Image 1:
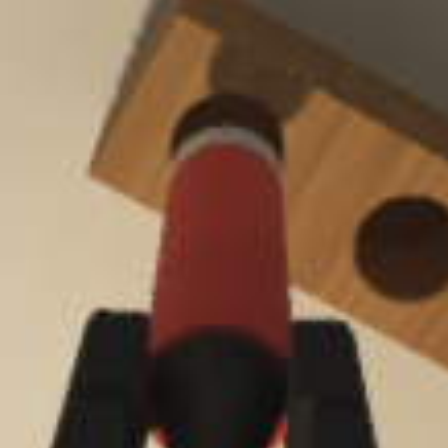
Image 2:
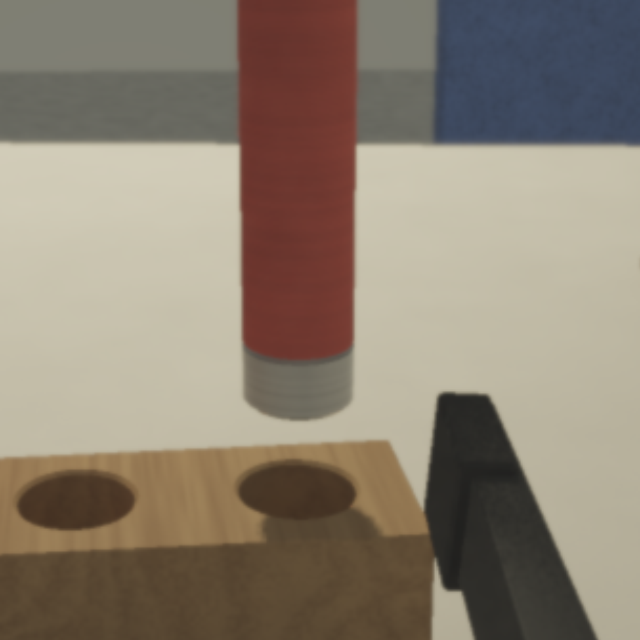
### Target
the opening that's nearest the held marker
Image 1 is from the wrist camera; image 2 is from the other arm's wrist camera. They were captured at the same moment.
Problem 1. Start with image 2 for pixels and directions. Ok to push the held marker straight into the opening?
Yes. It's lined up and straight, so slide it straight in.

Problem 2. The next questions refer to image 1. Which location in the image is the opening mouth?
(228, 148)

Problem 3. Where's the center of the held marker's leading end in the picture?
(225, 177)

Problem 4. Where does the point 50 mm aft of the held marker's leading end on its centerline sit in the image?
(221, 300)

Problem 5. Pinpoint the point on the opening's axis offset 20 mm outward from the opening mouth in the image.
(226, 186)

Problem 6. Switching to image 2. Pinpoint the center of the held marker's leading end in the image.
(297, 399)

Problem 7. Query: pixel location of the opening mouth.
(296, 488)

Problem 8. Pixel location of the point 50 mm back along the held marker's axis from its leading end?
(297, 92)

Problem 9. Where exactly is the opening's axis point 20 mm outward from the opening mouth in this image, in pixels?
(296, 374)

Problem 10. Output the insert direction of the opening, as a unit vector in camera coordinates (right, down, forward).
[0.04, 0.96, 0.28]

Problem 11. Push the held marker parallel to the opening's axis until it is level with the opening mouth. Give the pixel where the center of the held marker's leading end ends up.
(297, 487)

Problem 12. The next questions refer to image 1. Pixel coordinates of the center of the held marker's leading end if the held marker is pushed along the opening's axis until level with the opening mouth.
(227, 148)
